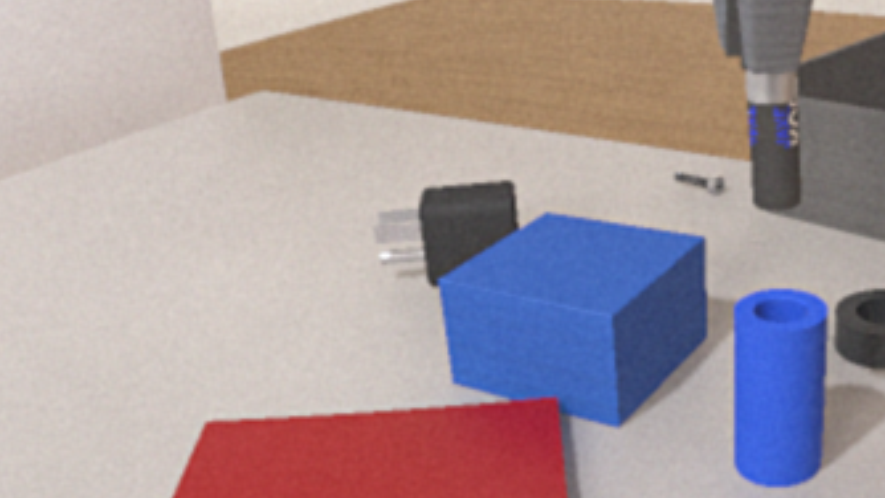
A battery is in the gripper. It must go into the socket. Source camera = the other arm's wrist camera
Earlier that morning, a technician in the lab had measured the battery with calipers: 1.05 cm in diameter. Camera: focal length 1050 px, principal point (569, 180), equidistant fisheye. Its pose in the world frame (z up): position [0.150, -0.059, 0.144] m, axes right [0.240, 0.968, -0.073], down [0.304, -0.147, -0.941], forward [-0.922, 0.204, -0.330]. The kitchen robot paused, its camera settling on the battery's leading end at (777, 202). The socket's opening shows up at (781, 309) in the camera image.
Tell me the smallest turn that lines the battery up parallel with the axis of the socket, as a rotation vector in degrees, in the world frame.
[-2, 0, 0]
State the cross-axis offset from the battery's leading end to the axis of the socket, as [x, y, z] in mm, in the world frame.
[3.4, -0.5, 0.0]
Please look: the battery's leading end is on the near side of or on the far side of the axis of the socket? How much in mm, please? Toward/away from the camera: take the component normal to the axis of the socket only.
Far side, 3 mm
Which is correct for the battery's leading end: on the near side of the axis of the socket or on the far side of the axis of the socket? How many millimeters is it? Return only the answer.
Far side, 3 mm
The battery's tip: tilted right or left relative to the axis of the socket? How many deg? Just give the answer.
Right, 2 deg
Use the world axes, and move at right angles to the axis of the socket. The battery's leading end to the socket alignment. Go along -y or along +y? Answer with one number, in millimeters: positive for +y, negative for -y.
-1
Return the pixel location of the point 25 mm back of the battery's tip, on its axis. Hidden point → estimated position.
(771, 89)
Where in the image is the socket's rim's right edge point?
(808, 309)
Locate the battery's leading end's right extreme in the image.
(800, 202)
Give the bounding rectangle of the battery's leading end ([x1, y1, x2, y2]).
[753, 194, 800, 211]
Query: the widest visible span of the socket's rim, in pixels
55 px
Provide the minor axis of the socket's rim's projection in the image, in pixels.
25 px
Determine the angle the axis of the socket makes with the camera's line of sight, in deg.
63 deg
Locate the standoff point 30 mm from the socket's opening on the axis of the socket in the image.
(781, 179)
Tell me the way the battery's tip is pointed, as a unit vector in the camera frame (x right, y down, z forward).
[0.11, 0.94, 0.33]
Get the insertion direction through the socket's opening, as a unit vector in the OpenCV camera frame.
[0.07, 0.94, 0.33]
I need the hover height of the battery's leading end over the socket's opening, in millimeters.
24 mm
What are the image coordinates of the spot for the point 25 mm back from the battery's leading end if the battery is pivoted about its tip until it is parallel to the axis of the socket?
(775, 88)
